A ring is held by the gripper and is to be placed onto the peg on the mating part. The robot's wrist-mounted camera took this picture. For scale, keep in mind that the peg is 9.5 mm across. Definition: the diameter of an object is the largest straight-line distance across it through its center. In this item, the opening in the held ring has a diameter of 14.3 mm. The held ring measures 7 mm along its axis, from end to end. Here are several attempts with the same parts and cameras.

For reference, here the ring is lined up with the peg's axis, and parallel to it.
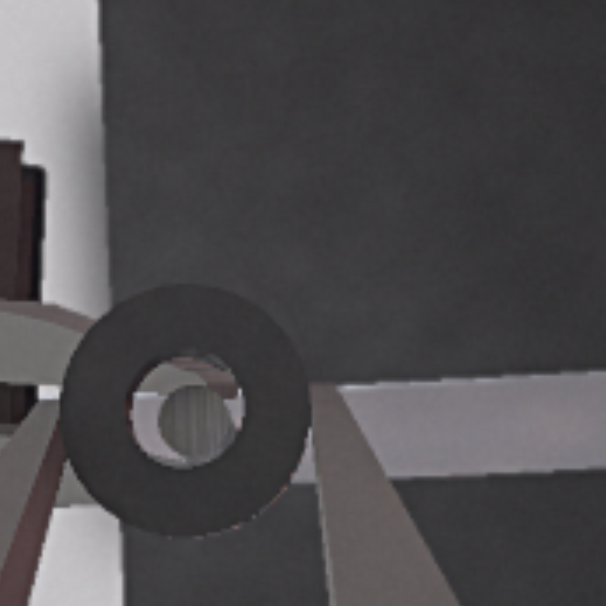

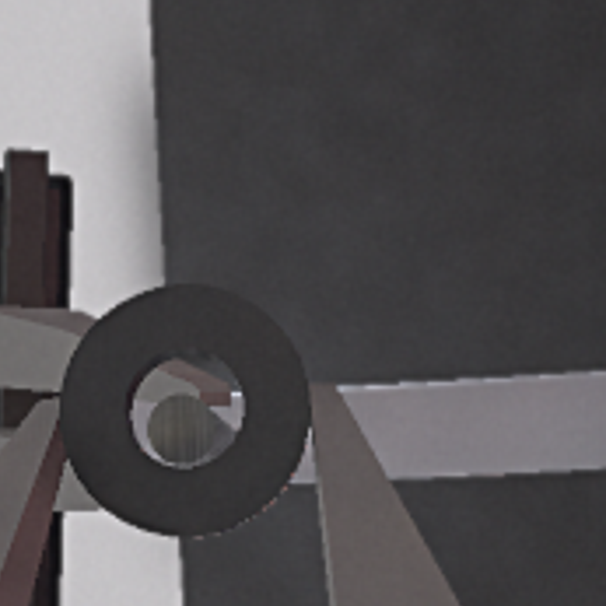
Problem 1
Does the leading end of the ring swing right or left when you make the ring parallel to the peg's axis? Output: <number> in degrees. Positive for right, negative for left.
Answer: +3

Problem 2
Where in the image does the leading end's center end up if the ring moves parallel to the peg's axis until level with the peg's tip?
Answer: (201, 423)

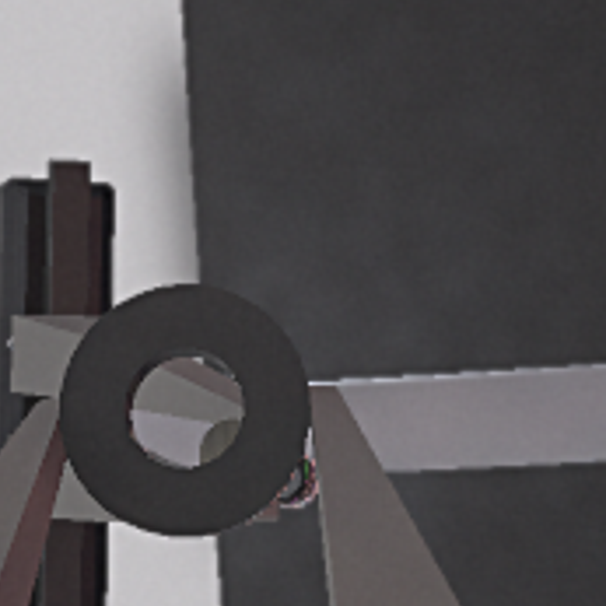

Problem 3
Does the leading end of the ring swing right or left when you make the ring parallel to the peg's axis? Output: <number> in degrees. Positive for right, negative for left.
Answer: +5

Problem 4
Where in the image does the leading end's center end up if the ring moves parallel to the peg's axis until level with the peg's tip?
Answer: (210, 425)

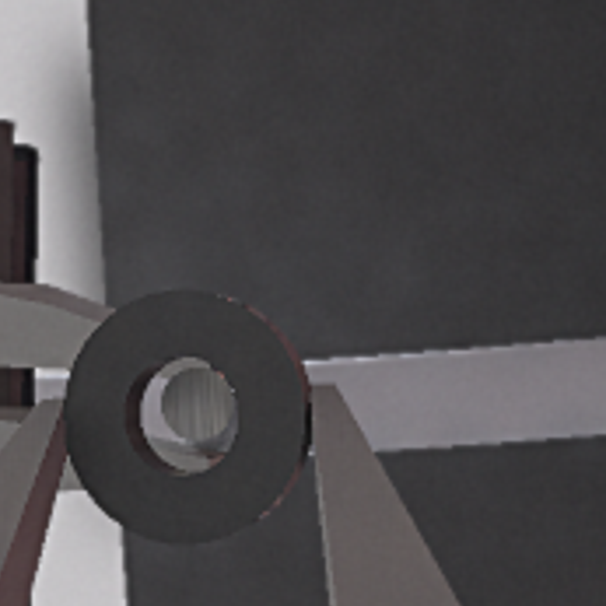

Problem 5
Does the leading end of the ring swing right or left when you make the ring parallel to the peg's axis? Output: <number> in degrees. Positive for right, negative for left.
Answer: -11

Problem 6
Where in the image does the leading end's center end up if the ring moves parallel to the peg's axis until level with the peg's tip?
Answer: (198, 416)

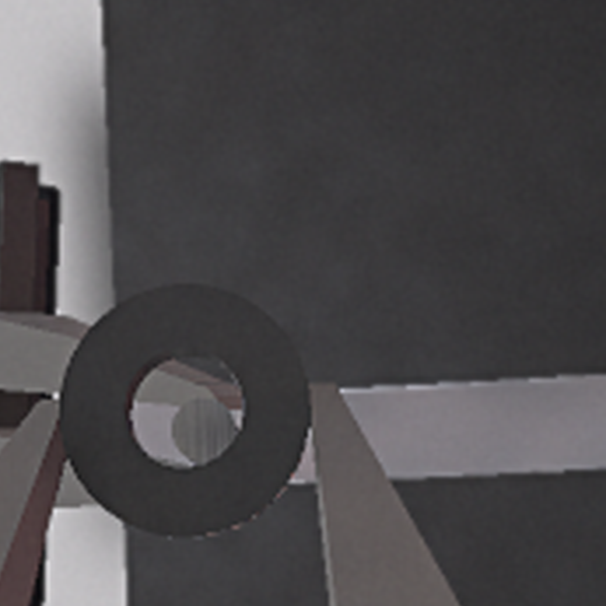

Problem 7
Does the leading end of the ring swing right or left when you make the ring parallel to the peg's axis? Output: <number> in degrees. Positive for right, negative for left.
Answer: 0

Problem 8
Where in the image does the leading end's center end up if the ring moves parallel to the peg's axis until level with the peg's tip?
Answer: (204, 434)

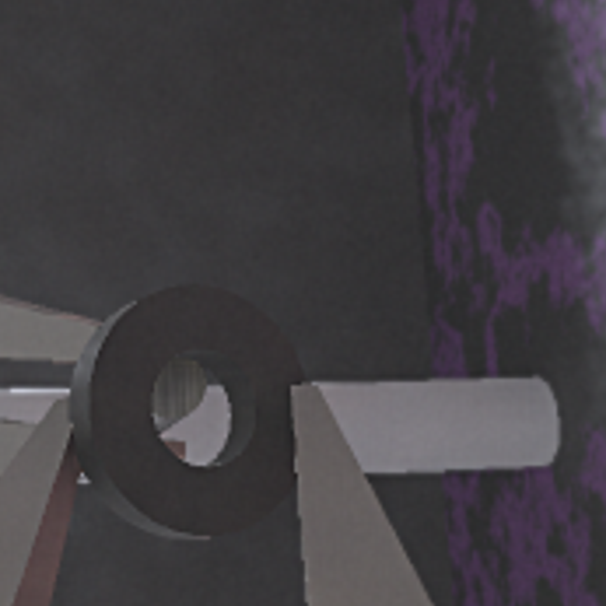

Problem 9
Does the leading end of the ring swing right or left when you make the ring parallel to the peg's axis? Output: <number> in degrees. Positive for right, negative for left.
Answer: +17

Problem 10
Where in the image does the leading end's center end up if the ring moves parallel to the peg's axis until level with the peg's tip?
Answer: (171, 420)

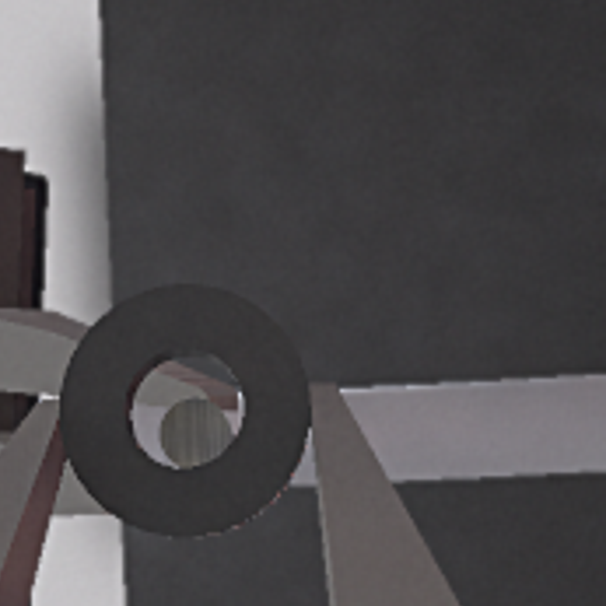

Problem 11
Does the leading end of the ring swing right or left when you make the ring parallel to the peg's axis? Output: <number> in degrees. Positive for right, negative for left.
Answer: 0

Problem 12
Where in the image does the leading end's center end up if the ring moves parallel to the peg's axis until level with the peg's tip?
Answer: (194, 421)

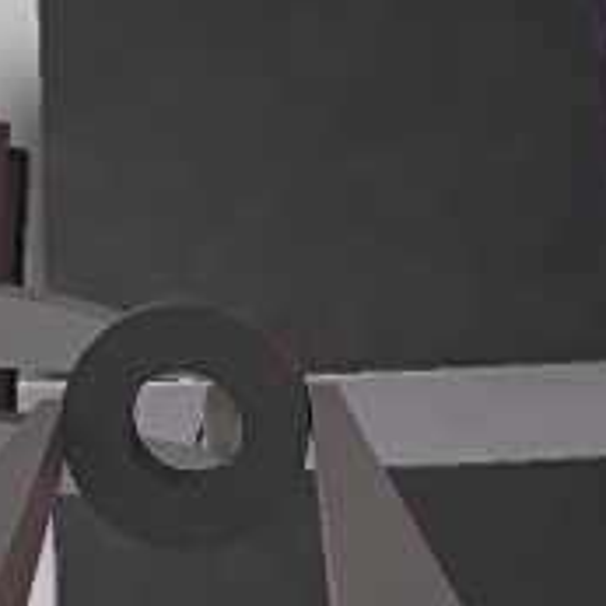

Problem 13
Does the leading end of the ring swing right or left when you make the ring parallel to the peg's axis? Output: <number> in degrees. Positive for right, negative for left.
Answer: -8

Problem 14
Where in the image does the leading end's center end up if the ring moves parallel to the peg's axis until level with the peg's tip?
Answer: (190, 419)
